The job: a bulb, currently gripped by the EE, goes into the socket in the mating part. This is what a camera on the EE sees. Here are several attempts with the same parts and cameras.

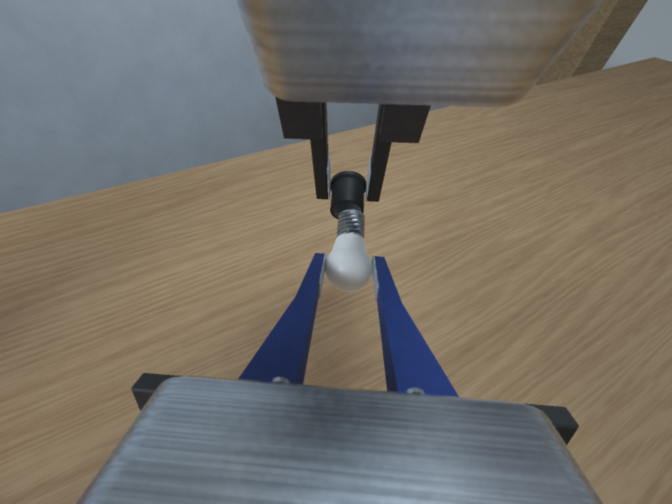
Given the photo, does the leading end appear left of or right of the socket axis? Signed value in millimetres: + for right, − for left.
3.1
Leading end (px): [351, 215]
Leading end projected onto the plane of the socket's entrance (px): [351, 214]
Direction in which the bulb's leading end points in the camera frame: [0.08, -0.91, 0.40]

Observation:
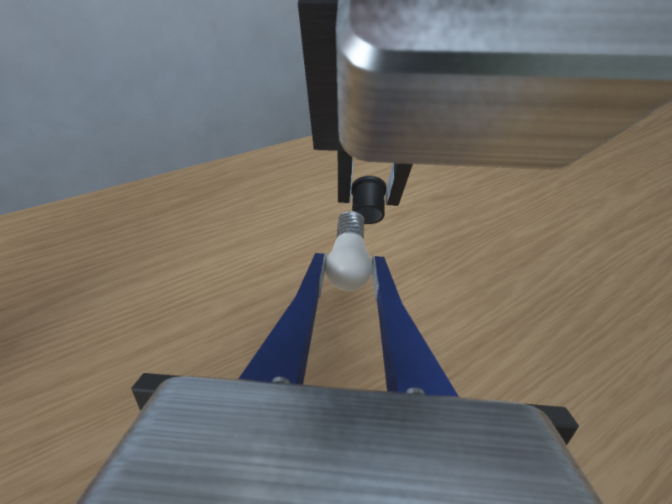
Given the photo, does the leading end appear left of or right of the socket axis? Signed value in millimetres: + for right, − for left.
-10.6
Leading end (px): [351, 218]
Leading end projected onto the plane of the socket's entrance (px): [351, 214]
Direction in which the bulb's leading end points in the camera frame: [0.07, -0.86, 0.51]

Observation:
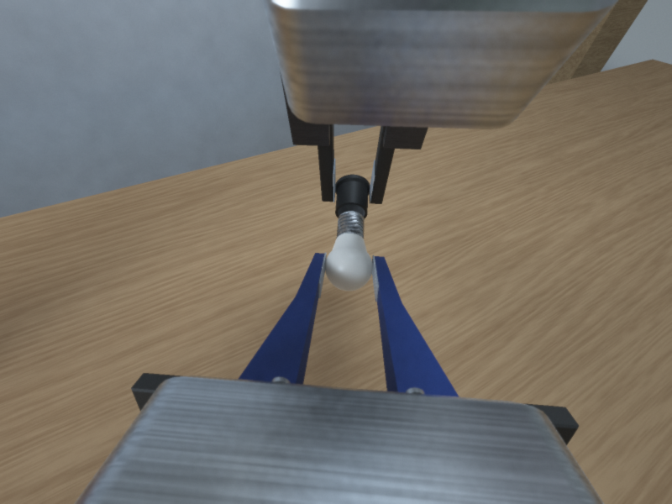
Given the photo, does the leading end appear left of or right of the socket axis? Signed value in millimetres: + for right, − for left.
0.0
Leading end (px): [351, 218]
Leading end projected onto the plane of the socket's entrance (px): [351, 213]
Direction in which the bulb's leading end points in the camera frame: [0.07, -0.86, 0.51]

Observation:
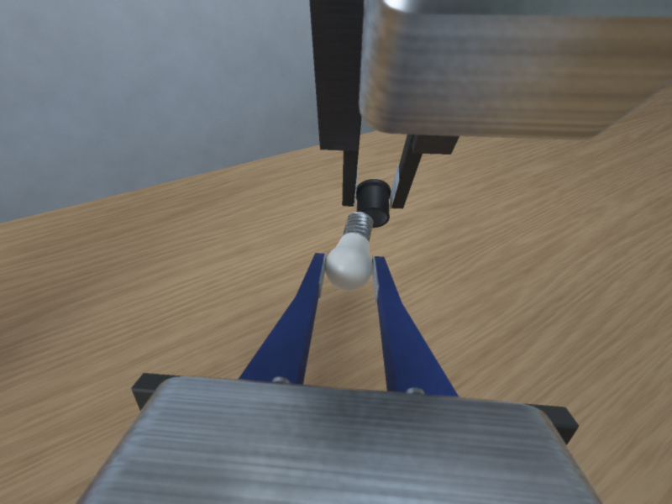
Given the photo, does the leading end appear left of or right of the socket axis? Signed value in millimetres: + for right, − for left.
-7.8
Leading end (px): [360, 219]
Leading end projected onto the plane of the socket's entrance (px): [360, 218]
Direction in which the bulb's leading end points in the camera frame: [0.24, -0.84, 0.49]

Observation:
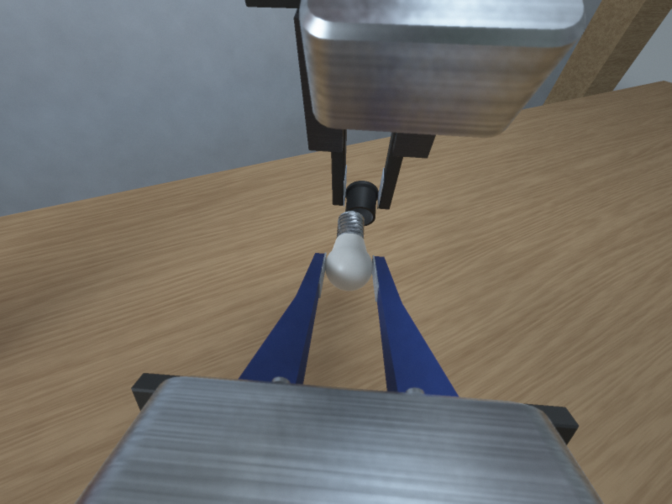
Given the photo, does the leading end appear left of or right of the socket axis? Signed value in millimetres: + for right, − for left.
-5.7
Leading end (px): [351, 218]
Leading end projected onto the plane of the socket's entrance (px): [352, 207]
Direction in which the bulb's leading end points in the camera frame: [0.07, -0.86, 0.51]

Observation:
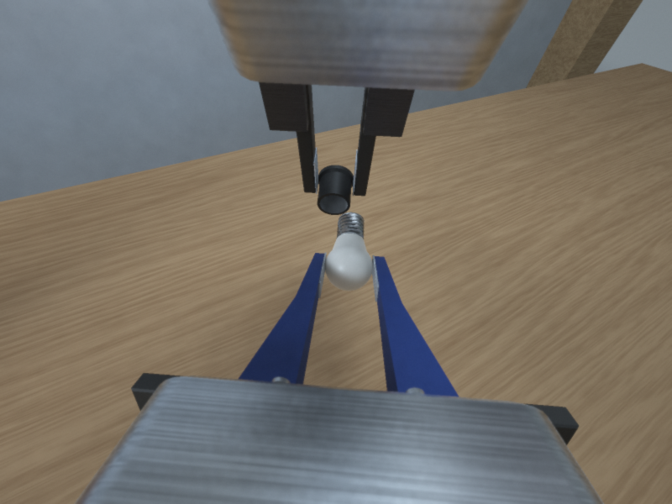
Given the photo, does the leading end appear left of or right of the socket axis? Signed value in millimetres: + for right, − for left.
11.7
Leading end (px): [351, 220]
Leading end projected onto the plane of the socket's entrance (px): [351, 213]
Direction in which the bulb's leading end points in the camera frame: [0.08, -0.83, 0.55]
